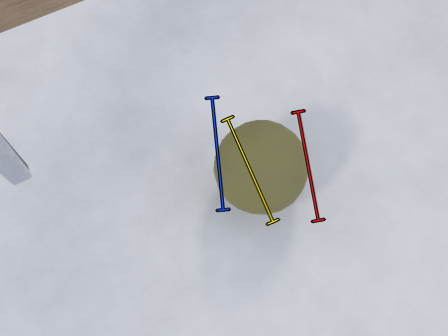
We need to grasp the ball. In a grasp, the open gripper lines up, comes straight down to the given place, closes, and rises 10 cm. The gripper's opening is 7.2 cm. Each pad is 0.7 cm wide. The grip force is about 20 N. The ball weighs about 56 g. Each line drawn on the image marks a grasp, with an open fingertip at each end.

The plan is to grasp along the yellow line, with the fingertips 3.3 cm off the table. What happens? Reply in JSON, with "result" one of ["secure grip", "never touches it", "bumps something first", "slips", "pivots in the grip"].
{"result": "secure grip"}
